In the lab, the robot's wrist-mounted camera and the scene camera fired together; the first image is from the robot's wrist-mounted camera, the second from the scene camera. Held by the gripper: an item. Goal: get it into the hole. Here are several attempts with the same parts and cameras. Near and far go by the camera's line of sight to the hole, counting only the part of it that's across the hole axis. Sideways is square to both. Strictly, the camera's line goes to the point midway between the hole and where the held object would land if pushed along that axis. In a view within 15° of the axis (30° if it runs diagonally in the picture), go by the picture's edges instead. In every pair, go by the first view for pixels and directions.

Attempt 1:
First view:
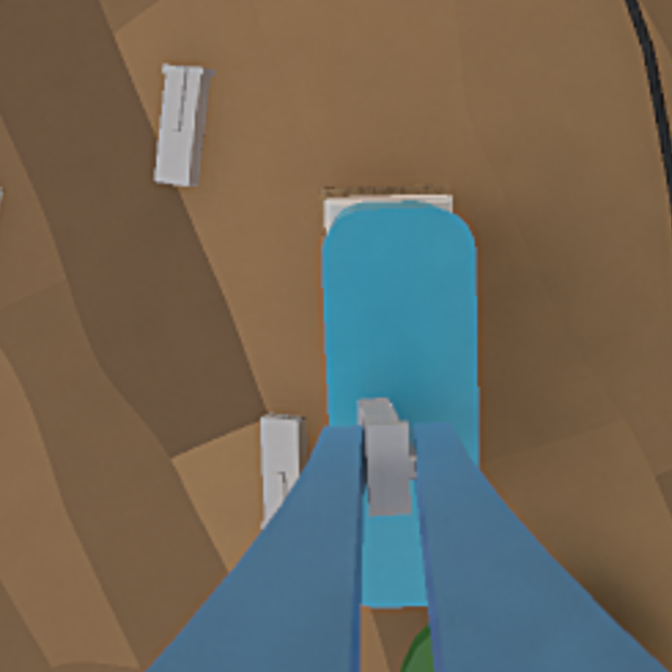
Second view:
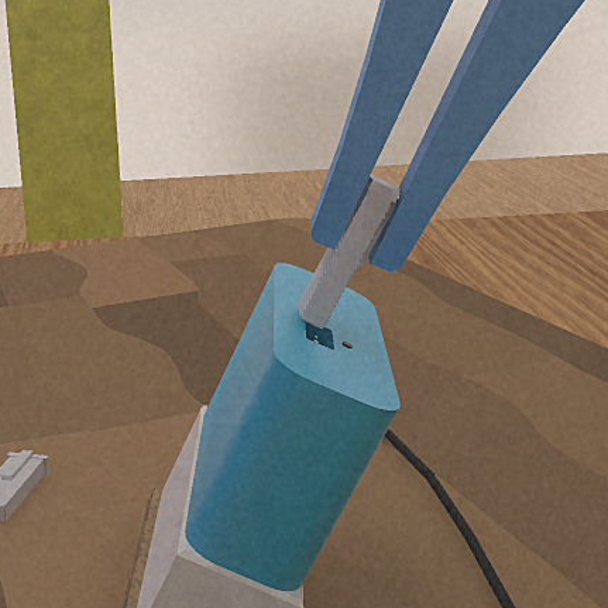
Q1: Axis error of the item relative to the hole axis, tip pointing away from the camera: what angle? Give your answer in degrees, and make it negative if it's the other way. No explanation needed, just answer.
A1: 4.3
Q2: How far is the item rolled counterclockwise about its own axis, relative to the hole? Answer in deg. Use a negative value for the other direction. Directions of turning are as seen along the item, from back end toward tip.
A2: 0.0
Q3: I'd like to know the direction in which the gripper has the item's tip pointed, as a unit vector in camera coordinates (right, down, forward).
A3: [-0.12, -0.13, 0.98]
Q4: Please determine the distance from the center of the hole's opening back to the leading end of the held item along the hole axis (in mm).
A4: 0.6

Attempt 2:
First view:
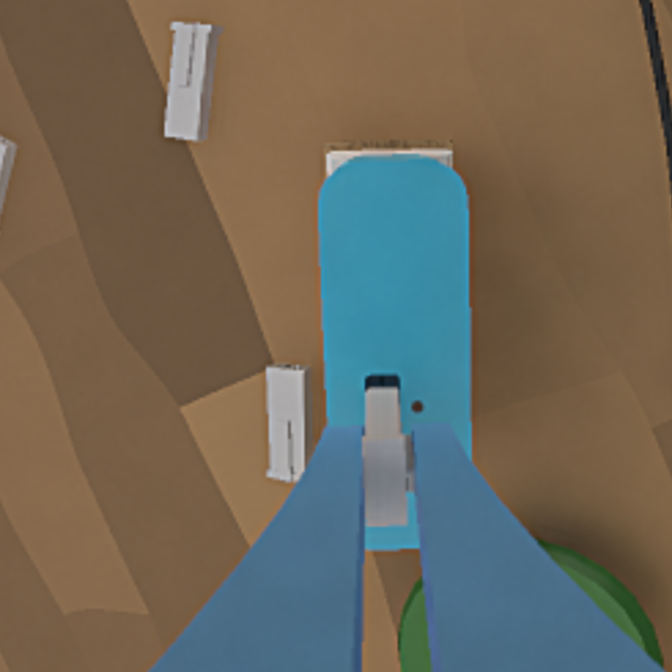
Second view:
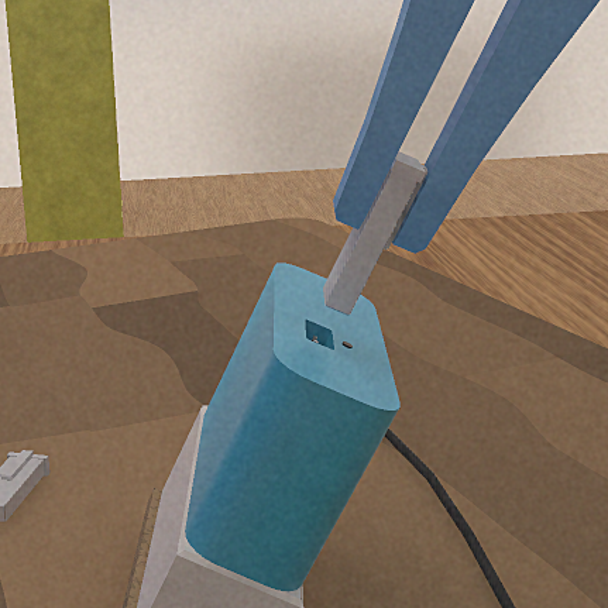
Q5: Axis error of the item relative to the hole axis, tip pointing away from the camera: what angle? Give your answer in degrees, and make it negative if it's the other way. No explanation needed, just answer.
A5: 0.0
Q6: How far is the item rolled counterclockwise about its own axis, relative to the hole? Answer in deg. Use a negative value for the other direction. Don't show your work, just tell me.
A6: 0.0
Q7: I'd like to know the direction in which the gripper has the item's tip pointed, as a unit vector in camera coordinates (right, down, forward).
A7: [-0.06, -0.25, 0.97]
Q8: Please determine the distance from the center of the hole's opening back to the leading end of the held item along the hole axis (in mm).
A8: 7.0

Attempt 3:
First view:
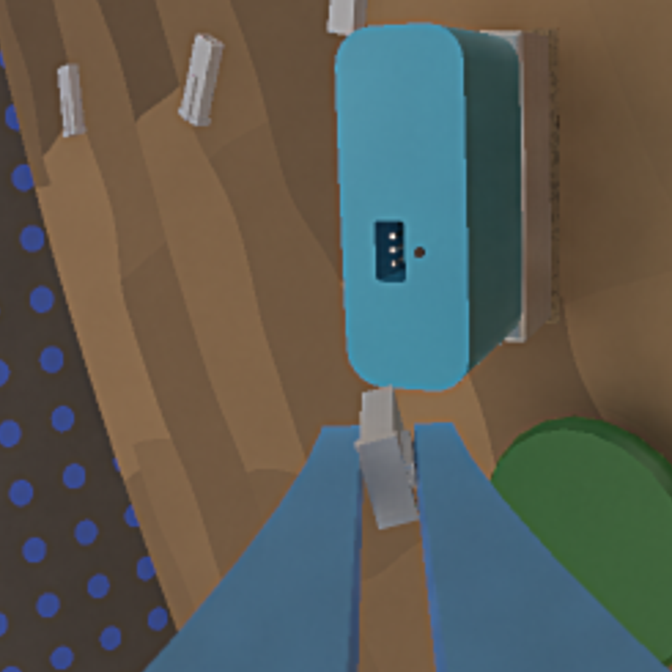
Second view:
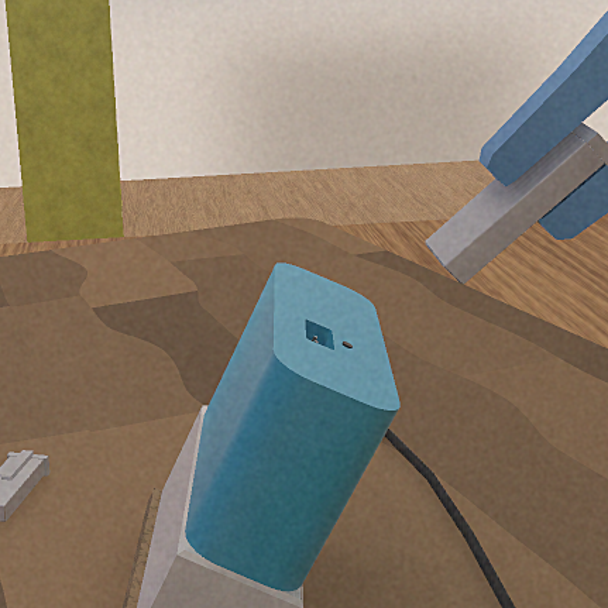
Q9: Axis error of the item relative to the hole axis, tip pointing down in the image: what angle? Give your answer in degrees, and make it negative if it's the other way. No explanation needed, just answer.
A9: 2.7
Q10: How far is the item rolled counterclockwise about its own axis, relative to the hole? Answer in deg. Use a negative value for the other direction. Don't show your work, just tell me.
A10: 13.0
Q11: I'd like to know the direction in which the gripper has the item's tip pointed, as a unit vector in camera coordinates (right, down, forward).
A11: [-0.06, -0.25, 0.97]
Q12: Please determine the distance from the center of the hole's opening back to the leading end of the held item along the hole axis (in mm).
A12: 26.0

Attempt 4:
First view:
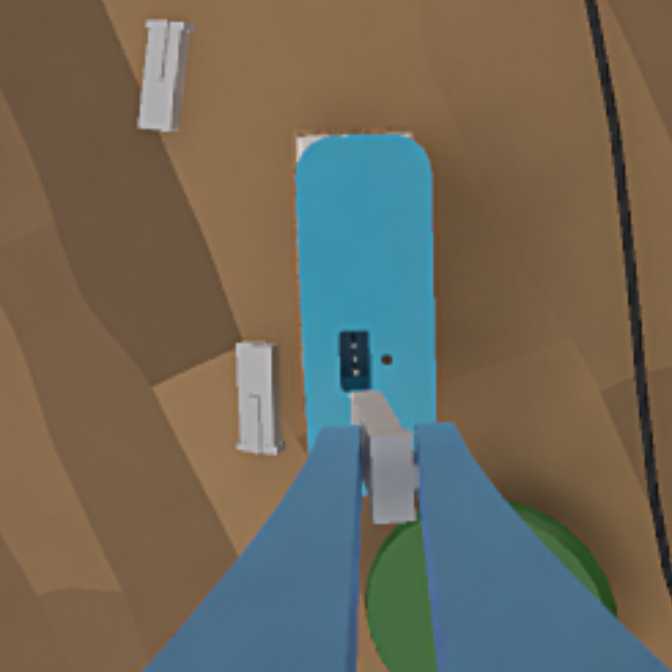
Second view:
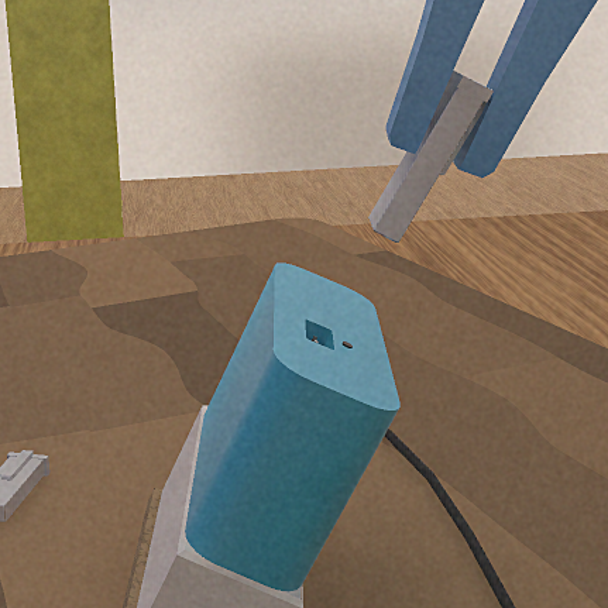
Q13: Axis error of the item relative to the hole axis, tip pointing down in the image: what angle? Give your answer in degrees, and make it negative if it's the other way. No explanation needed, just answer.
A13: 1.1
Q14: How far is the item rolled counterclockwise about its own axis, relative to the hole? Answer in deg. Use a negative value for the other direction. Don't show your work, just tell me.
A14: 0.0
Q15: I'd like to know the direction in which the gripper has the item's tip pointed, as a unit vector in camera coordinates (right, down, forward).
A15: [-0.18, -0.21, 0.96]
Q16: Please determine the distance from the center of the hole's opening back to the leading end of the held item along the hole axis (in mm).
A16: 23.8

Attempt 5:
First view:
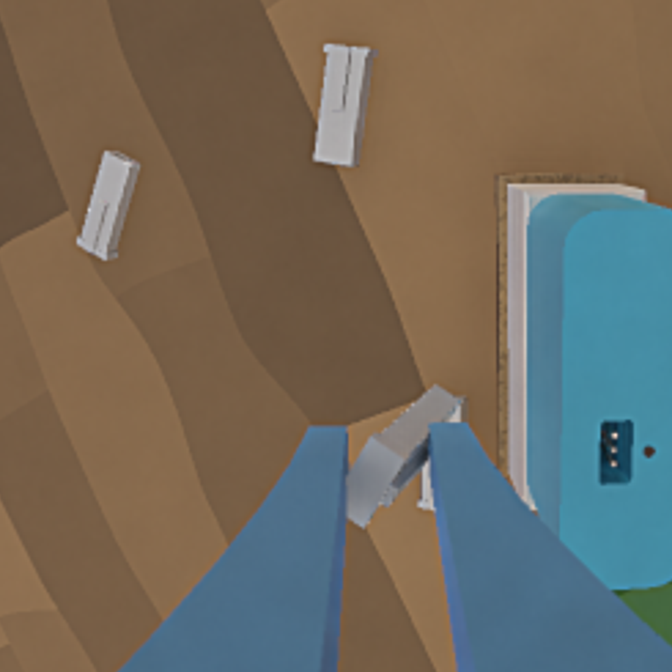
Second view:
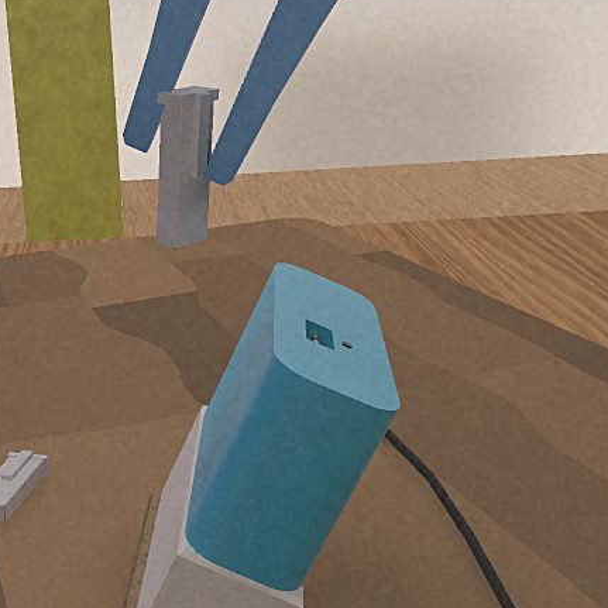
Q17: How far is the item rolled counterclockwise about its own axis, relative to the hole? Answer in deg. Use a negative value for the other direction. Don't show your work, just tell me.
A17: -31.6
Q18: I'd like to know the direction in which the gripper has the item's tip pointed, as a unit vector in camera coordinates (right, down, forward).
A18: [0.29, -0.26, 0.92]
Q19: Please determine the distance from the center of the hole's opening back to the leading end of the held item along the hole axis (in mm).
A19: 3.9
